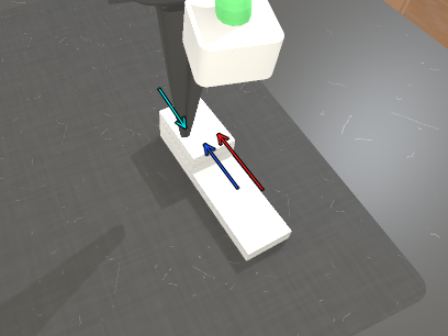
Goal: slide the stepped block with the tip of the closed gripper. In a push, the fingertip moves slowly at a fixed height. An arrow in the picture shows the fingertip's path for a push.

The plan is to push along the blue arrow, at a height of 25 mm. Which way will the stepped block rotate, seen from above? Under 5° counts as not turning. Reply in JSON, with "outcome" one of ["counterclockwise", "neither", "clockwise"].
{"outcome": "neither"}
